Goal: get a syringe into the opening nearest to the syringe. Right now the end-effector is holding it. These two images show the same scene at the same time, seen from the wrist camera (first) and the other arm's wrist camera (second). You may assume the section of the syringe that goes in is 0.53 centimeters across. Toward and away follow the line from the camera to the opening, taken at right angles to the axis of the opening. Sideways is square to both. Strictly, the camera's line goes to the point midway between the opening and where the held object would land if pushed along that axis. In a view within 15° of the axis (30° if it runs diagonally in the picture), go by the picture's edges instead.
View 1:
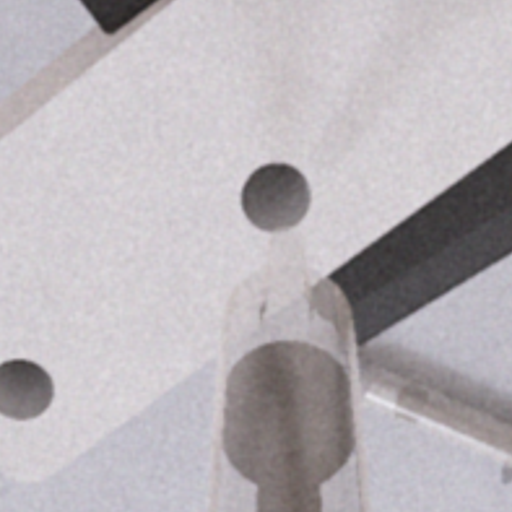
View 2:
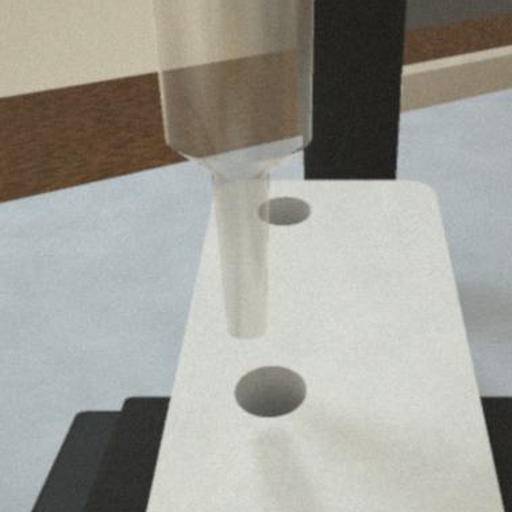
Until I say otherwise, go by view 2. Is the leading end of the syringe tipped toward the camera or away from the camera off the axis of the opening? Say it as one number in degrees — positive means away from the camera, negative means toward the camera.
-8
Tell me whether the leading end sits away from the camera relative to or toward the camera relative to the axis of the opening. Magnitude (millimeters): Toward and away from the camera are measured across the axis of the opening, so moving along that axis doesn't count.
2 mm away
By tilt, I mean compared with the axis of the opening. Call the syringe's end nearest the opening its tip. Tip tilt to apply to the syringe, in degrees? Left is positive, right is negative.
-3°
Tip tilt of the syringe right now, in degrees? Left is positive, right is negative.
+3°
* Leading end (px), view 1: (285, 244)
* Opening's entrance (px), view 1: (276, 198)
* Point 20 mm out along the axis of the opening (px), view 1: (302, 260)
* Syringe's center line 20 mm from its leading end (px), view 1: (286, 326)
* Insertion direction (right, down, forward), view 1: [-0.14, -0.54, 0.83]
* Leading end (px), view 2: (247, 328)
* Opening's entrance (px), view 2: (270, 390)
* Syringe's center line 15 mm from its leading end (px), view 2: (241, 192)
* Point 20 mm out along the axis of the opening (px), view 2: (259, 239)
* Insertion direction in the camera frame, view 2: [0.00, 0.71, 0.70]
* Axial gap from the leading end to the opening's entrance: 8 mm
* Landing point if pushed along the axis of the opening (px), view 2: (252, 381)
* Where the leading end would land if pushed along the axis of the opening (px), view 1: (276, 220)
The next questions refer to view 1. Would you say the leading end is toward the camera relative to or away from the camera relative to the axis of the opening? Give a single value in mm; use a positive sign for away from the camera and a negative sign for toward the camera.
2
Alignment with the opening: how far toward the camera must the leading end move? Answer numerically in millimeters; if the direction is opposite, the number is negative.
2
